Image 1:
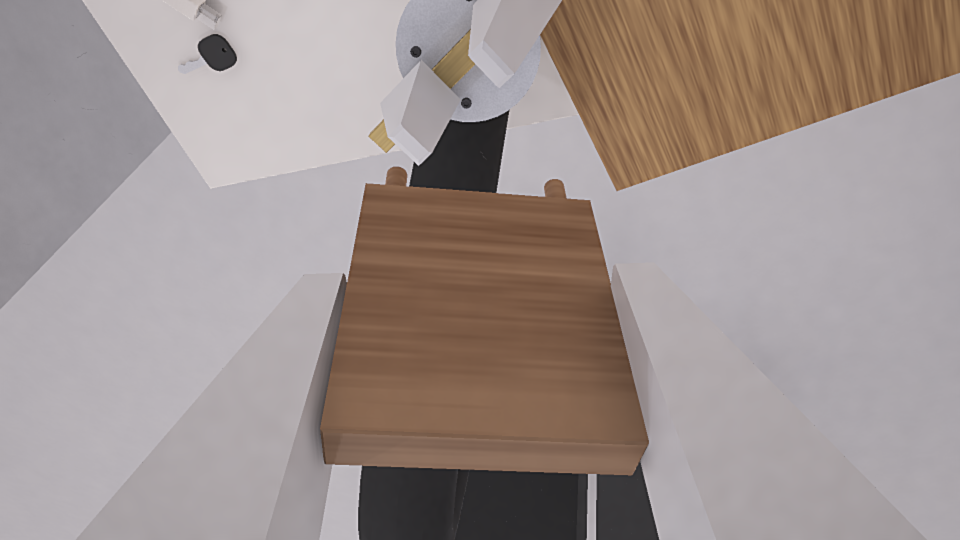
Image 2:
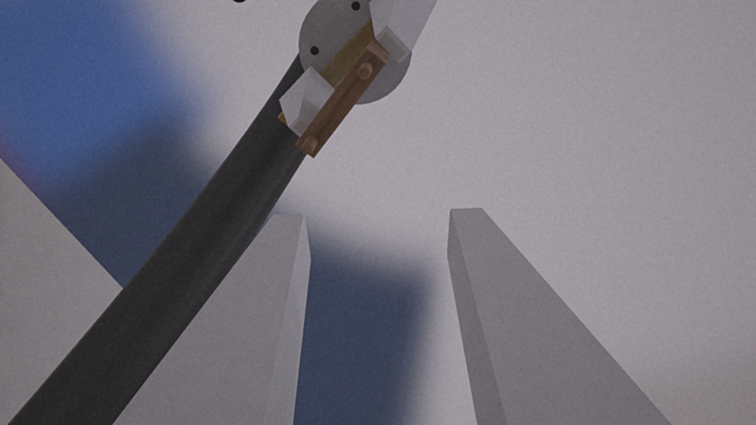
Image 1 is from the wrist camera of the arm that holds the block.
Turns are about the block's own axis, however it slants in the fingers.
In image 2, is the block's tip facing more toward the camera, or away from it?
Toward
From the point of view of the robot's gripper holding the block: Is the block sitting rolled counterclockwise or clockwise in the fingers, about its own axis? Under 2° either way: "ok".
Clockwise
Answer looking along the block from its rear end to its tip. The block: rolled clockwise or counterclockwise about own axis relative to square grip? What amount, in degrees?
8° clockwise
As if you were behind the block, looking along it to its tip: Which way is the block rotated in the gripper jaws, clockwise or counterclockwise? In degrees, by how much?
8° clockwise
